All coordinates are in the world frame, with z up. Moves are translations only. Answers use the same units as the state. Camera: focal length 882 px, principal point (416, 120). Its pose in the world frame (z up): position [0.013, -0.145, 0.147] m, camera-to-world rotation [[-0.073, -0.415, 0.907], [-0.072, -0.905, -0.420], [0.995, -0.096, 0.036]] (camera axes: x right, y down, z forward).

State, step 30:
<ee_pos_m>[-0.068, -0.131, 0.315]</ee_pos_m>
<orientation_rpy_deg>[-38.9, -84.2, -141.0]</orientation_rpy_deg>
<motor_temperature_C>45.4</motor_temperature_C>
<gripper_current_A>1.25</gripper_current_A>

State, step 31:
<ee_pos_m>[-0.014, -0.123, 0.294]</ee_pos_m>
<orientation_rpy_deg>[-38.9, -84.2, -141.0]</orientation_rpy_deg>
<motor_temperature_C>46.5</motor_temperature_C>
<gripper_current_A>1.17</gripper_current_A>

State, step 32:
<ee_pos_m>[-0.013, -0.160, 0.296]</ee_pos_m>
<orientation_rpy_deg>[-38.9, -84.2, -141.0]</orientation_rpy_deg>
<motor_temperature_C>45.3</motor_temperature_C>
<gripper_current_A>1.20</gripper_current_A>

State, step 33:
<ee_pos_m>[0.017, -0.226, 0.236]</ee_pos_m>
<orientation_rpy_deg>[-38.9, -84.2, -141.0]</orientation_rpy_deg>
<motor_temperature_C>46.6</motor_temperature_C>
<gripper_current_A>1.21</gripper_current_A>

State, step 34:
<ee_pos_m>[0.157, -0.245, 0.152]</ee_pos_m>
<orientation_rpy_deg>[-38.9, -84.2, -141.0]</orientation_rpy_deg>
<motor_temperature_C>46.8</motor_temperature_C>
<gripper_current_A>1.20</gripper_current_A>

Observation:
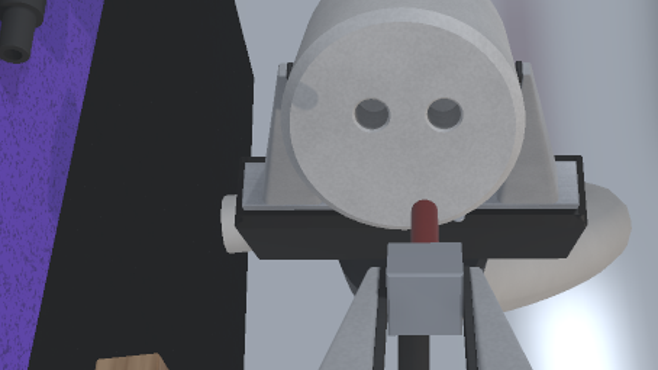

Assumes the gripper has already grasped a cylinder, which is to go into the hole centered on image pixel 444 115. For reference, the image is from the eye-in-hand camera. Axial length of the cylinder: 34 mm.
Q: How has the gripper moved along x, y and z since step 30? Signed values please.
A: [0.225, -0.114, -0.163]
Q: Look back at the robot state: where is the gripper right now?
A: [0.157, -0.245, 0.152]
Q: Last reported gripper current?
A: 1.20 A
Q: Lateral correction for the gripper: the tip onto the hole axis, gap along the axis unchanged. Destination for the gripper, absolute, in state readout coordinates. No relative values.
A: [0.157, -0.230, 0.158]
